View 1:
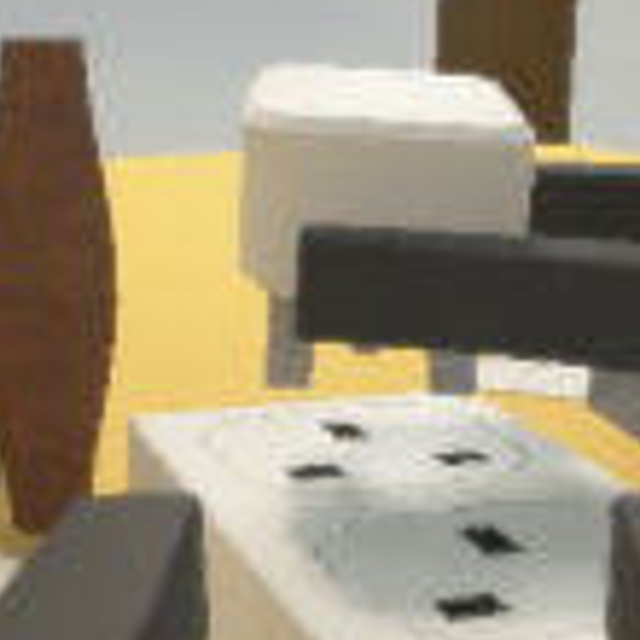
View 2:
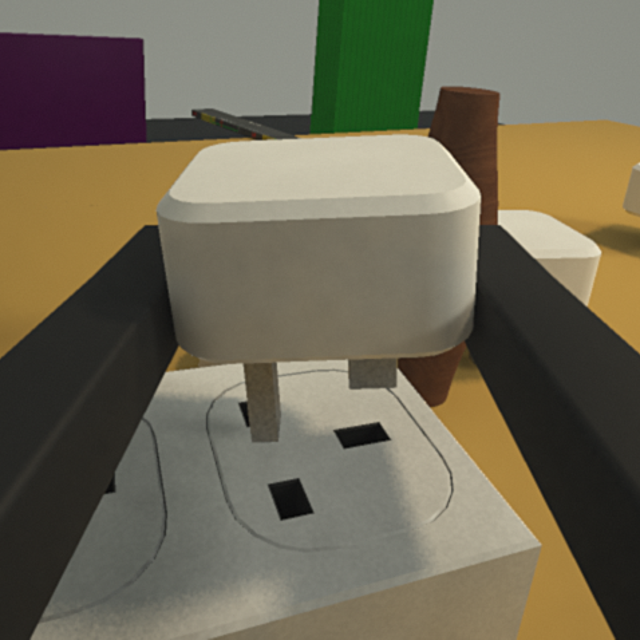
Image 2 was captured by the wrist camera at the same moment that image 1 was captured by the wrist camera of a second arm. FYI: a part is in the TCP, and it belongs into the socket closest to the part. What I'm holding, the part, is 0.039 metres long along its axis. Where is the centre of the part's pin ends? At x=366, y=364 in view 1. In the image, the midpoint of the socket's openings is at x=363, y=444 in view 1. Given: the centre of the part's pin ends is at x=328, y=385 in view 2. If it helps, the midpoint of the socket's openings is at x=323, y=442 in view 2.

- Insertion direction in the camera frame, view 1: [-0.04, 0.94, 0.35]
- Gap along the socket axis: 12.0 mm
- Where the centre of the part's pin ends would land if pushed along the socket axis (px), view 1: x=363, y=445

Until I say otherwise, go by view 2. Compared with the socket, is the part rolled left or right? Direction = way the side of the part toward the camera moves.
Left

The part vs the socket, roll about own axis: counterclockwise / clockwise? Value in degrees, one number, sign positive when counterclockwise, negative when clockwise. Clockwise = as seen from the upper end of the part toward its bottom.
-20
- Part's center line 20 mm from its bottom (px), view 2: x=323, y=279

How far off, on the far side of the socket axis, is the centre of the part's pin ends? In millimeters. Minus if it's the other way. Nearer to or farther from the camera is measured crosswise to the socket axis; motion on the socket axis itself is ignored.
-0.1

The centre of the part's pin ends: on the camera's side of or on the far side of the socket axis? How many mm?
0.1 mm to the camera's side

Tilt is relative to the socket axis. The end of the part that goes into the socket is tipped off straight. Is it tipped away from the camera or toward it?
away

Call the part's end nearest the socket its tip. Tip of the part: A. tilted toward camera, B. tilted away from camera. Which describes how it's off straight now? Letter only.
B

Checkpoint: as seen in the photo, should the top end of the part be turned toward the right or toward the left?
right

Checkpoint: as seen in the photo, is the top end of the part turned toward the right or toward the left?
left
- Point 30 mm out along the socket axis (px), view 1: x=370, y=238
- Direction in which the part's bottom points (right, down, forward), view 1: [-0.07, 0.89, 0.45]
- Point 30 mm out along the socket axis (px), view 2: x=337, y=289
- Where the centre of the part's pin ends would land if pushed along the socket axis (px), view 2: x=322, y=442
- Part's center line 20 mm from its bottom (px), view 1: x=376, y=227
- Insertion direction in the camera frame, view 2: [-0.07, 0.93, 0.36]
